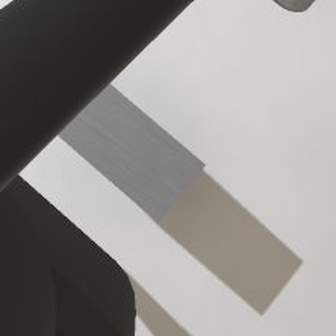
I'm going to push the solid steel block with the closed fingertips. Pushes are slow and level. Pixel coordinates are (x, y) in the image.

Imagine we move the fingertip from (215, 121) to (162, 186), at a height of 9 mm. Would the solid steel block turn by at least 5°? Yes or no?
Yes
